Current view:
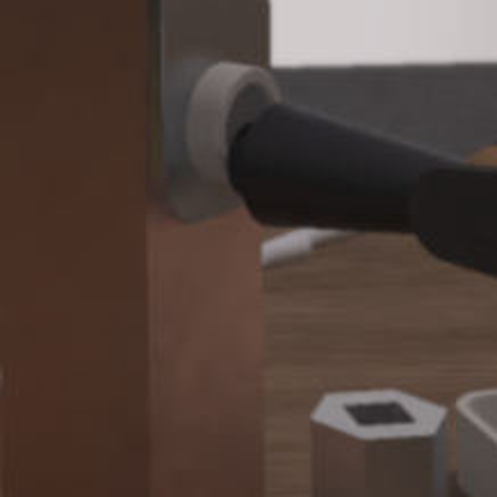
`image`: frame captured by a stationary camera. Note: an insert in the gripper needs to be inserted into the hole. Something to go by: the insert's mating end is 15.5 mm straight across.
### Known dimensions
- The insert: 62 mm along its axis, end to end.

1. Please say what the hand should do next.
Shift the insert 6.4 mm toward the top of the picture. Then push it straight in.
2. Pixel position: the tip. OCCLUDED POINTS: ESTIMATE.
(248, 159)
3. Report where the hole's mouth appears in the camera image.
(251, 126)
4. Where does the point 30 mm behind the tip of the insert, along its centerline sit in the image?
(380, 184)
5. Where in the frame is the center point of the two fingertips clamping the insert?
(450, 190)
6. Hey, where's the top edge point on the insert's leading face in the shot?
(254, 121)
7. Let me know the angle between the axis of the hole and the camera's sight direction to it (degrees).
56.7°
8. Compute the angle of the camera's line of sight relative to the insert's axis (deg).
55.7°
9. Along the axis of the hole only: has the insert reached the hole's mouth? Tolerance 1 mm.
Yes
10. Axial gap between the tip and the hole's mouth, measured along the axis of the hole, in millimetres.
0.8 mm
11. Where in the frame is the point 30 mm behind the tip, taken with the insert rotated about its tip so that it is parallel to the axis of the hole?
(381, 184)
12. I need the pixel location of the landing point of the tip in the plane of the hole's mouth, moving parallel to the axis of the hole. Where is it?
(245, 158)
